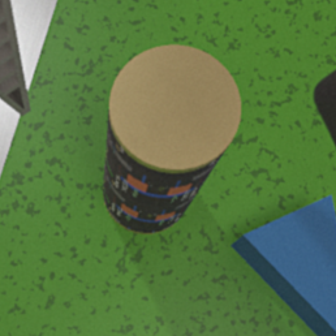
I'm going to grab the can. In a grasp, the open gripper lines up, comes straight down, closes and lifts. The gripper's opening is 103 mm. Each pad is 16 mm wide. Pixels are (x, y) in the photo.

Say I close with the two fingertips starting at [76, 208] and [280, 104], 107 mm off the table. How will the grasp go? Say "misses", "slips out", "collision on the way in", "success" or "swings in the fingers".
success
